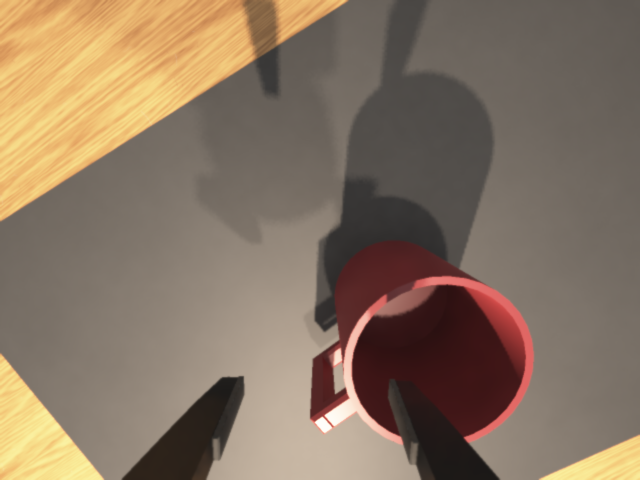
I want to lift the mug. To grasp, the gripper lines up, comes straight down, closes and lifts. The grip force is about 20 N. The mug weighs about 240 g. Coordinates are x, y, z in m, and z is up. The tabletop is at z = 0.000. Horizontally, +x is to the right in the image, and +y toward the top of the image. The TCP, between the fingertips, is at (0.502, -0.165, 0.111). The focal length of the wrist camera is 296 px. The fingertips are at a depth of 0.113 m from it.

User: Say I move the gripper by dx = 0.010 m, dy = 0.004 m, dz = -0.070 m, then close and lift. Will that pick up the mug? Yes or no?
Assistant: Yes

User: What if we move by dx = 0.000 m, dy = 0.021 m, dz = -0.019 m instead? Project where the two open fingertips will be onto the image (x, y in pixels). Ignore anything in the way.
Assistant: (253, 312) and (380, 315)
